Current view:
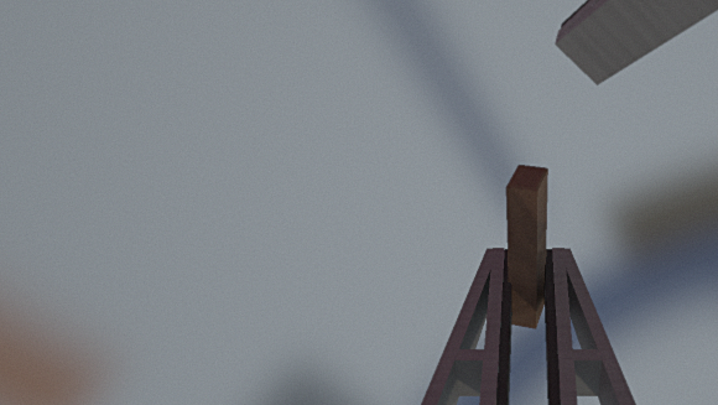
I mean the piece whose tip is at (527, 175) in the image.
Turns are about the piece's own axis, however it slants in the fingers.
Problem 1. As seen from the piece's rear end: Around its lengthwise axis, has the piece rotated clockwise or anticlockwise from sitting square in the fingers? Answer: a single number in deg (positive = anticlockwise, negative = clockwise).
14
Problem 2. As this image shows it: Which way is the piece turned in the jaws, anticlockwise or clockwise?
Clockwise
